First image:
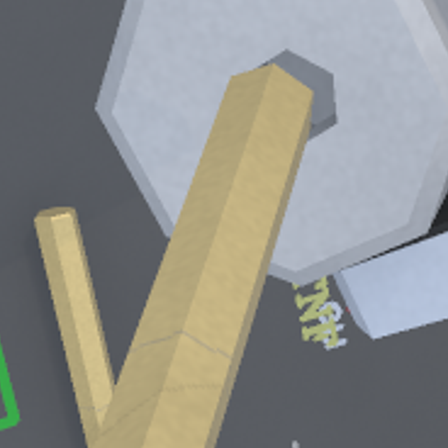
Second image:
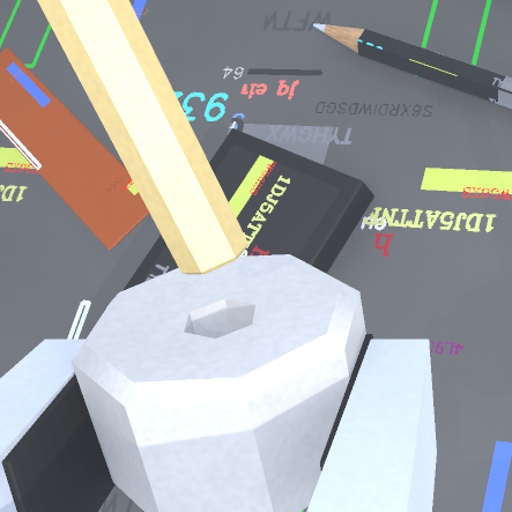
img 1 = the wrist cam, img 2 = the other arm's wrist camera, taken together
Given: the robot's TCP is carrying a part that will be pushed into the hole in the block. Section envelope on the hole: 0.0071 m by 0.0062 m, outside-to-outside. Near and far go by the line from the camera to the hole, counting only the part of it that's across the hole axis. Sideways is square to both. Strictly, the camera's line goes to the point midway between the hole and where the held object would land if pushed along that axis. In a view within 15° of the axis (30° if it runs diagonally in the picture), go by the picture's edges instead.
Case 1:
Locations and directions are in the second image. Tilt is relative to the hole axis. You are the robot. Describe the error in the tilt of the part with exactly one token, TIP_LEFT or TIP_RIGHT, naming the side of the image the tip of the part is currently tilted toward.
TIP_RIGHT

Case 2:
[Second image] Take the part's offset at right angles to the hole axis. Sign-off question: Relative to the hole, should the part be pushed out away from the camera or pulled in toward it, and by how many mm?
Out away from the camera, 0.8 mm

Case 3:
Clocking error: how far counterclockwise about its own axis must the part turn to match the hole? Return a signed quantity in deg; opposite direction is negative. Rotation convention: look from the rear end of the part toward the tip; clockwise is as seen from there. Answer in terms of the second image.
12.8

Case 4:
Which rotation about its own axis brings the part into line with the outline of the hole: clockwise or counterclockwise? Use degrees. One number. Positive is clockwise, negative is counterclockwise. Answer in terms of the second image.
-12.8

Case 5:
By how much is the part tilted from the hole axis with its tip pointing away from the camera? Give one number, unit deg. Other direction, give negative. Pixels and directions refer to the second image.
-12.4

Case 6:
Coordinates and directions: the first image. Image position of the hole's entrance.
x=291, y=99

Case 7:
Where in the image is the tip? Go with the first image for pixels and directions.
x=271, y=101

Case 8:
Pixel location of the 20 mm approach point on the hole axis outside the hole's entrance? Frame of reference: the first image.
x=229, y=167

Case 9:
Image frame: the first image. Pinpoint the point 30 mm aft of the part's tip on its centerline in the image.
x=183, y=365

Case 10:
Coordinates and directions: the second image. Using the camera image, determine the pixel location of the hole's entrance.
x=220, y=318

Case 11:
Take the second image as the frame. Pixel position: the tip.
x=217, y=261

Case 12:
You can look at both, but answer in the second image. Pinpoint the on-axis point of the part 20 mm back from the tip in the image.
x=108, y=48

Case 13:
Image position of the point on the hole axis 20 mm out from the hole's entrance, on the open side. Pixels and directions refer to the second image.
x=170, y=116

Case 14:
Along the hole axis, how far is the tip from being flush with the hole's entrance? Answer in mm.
6.3 mm

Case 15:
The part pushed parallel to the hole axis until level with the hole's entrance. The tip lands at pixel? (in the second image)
x=231, y=320

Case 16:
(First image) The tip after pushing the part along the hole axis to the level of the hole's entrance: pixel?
x=289, y=82
